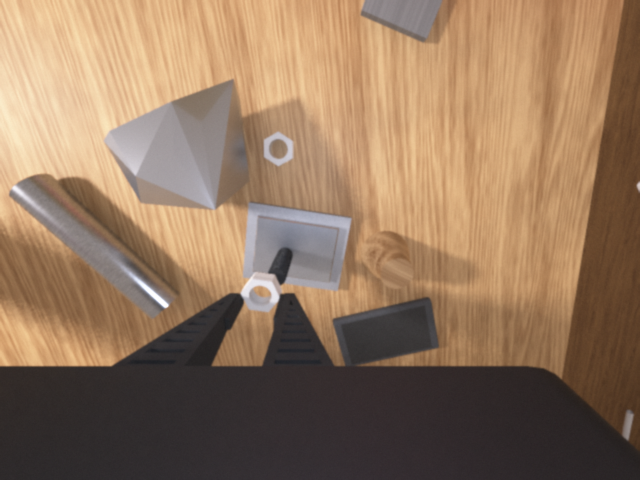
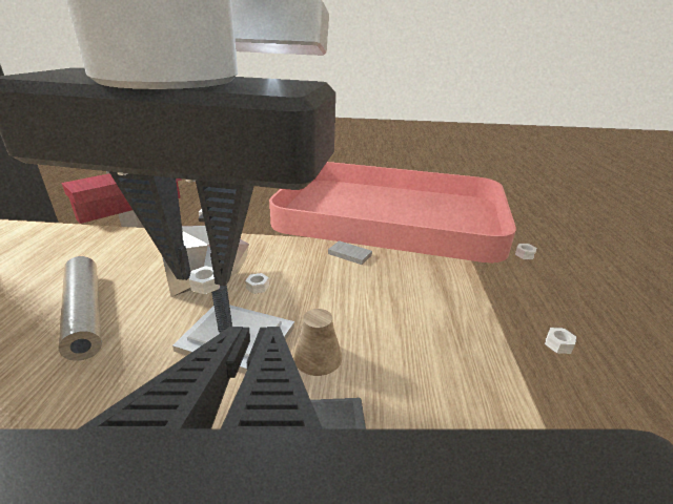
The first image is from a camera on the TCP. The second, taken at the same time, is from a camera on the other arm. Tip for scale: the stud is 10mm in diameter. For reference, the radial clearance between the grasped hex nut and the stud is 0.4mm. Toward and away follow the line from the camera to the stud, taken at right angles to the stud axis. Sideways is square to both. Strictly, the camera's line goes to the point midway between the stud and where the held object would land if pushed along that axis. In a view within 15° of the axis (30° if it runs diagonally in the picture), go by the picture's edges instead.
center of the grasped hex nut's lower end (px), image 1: x=263, y=287
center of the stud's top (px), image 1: x=276, y=277
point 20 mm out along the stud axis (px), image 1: x=268, y=297
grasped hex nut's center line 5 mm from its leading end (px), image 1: x=261, y=292
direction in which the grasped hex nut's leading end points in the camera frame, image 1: [0.00, -0.29, 0.96]
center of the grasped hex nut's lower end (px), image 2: x=206, y=285
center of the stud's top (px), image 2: x=218, y=286
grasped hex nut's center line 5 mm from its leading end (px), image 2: x=205, y=279
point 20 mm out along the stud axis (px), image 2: x=214, y=258
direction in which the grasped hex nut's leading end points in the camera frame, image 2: [-0.03, 0.86, 0.51]
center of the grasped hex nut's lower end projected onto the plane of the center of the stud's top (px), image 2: x=206, y=288
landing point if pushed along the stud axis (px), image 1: x=264, y=285
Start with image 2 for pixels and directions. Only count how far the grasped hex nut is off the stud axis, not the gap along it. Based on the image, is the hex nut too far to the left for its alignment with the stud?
Yes
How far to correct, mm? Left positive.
-7.3 mm
